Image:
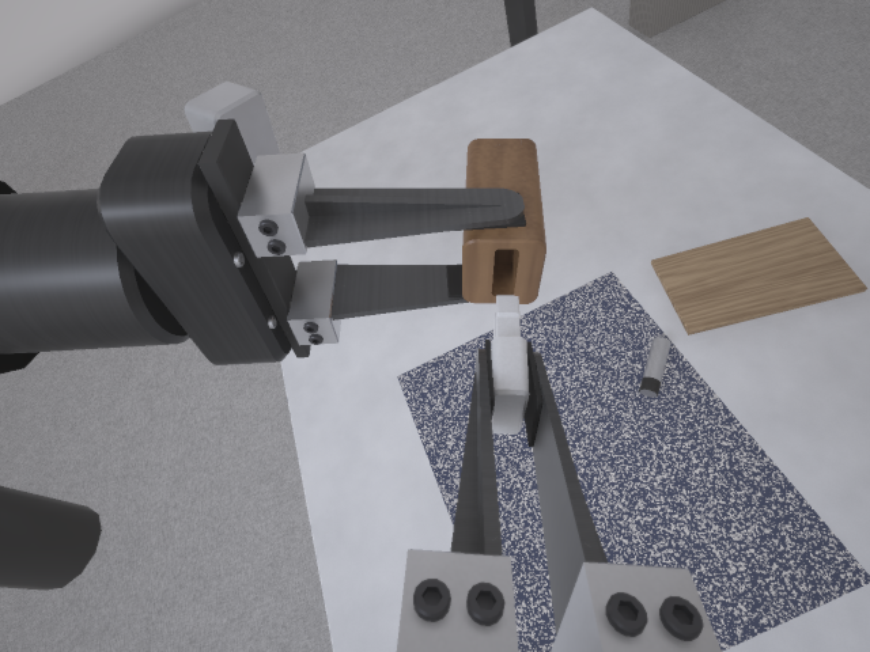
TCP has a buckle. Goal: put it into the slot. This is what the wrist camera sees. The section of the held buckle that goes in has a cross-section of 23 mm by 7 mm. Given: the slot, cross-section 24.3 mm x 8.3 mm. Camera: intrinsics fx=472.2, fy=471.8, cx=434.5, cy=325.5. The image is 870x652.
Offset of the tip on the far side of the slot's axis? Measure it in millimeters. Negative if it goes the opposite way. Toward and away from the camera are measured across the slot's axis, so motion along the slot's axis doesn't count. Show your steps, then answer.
Tip at [505, 315], slot at [504, 274]
Gap along the axis ≈ 18.5 mm
Pushed straight in, it lands at [504, 275]
Its miss has a component of 0.9 px further from the camera
Scale that way ≈ 1.93 px/mm
Offset = 0.9 / 1.93 = 0.5 mm
So: 0.5
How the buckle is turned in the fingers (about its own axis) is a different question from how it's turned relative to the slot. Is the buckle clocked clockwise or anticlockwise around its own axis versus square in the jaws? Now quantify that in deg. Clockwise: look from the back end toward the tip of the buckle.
Anticlockwise, 3°
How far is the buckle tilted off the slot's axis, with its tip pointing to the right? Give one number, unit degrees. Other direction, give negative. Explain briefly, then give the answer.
Tip at [505, 315]
30 mm back along its center line: [507, 395]
If it were straight, that would be at [507, 395]
The difference has a component of 0.2 px to the left
At about 3.43 px/mm, that's 0.2 / 3.43 = 0.1 mm
Its back end leans asin(0.1 / 30) = 0° that way
So: 0
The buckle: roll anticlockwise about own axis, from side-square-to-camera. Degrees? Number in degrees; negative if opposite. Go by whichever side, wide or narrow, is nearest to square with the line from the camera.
-5
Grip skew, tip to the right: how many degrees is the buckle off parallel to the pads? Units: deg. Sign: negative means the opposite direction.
1
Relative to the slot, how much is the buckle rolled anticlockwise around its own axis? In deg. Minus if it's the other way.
0
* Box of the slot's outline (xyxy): [491, 249, 519, 296]
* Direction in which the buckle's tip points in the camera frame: [0.07, -0.80, 0.60]
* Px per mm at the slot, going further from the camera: 1.9
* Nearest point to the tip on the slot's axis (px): [505, 315]
